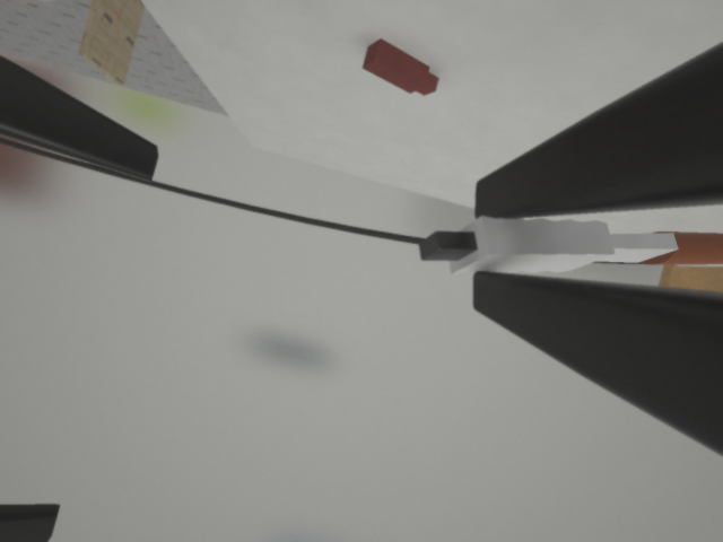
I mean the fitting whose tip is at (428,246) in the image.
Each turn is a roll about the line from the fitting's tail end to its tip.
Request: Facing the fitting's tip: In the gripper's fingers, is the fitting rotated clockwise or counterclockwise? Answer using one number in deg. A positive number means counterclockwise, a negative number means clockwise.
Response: 19
